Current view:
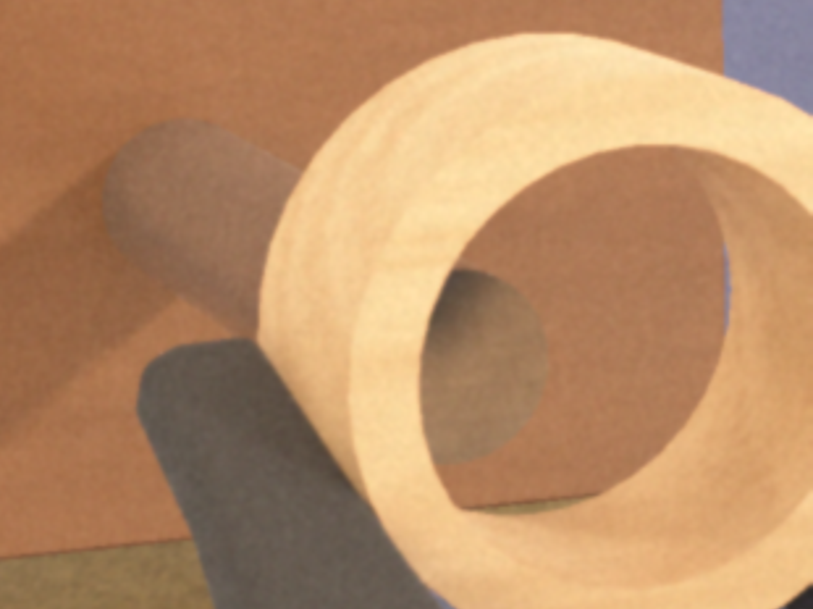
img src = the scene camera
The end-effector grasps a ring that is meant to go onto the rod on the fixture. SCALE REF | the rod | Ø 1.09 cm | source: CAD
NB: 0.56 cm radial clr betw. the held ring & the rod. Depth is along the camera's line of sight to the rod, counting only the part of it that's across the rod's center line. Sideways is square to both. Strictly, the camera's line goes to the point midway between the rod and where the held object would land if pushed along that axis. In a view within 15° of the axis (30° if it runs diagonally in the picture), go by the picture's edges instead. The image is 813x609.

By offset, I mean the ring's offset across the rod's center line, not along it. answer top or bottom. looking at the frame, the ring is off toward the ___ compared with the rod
top
